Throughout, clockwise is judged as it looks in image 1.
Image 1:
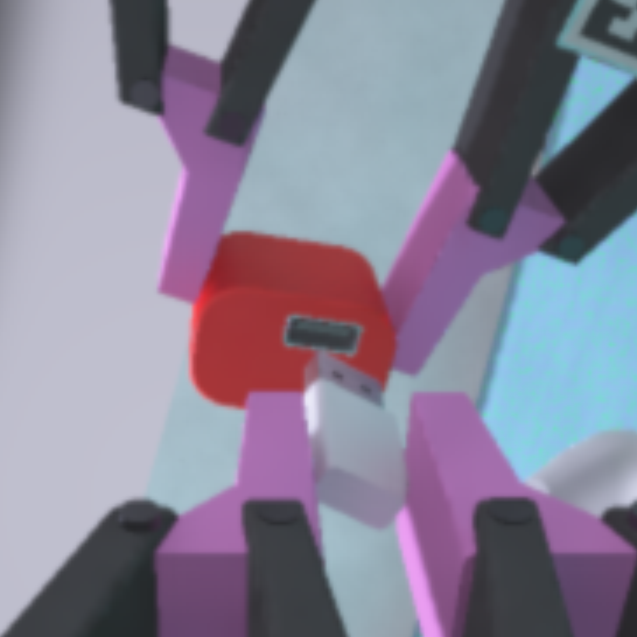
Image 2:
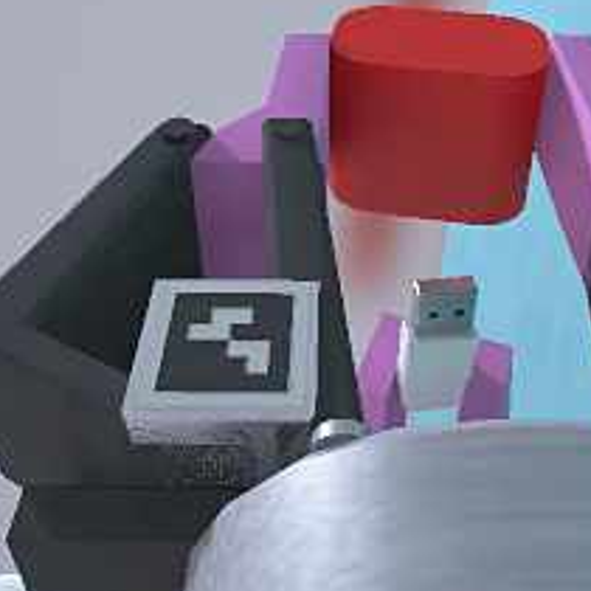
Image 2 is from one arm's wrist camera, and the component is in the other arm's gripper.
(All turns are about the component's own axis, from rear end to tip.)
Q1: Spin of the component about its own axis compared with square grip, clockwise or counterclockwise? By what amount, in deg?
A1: Clockwise, 29°
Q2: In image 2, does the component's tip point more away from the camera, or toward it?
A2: Toward
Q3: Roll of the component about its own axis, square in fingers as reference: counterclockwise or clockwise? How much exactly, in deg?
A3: Clockwise, 29°
